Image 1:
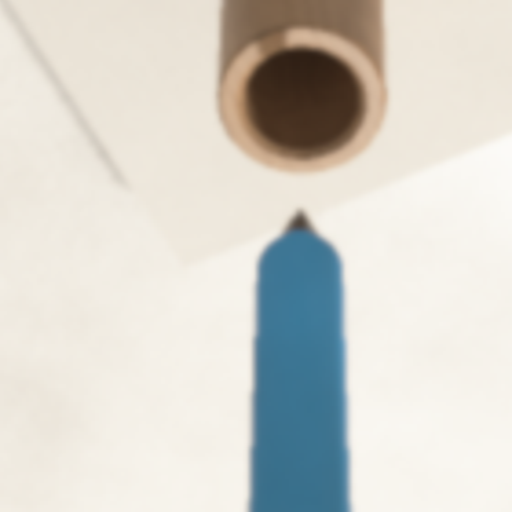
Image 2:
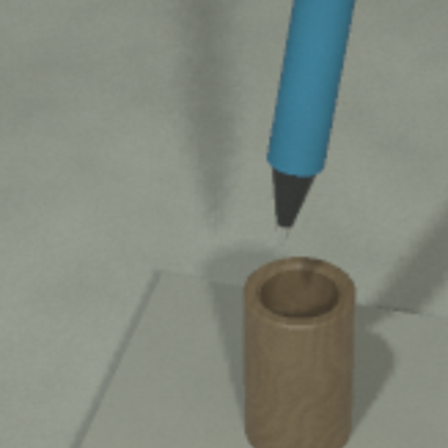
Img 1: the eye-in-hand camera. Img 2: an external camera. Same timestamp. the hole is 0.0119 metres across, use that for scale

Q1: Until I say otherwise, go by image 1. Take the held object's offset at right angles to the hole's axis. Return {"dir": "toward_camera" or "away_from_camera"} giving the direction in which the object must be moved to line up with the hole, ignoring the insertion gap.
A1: {"dir": "toward_camera"}
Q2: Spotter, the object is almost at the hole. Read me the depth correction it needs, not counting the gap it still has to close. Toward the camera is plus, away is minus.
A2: +4.2 mm
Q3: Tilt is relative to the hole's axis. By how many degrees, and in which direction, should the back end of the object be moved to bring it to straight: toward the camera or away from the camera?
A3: 13°, away from the camera
